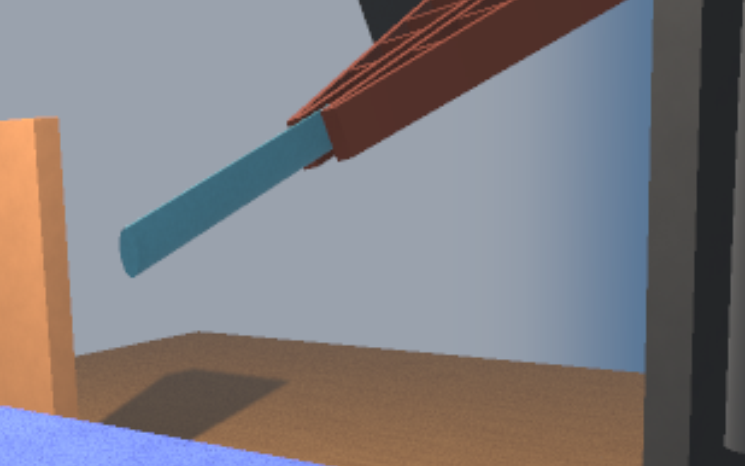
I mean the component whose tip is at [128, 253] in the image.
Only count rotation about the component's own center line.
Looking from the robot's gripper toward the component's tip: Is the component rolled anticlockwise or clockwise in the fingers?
anticlockwise
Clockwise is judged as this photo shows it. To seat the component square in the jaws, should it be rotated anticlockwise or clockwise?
anticlockwise
